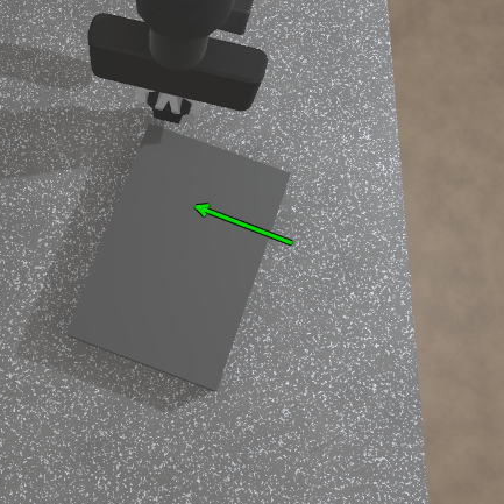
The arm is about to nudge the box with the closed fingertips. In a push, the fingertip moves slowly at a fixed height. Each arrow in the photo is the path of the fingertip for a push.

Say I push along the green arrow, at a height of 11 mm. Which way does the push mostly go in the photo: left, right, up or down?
left

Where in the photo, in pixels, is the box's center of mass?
(180, 254)

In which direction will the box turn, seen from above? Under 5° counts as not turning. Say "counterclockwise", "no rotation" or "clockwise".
counterclockwise
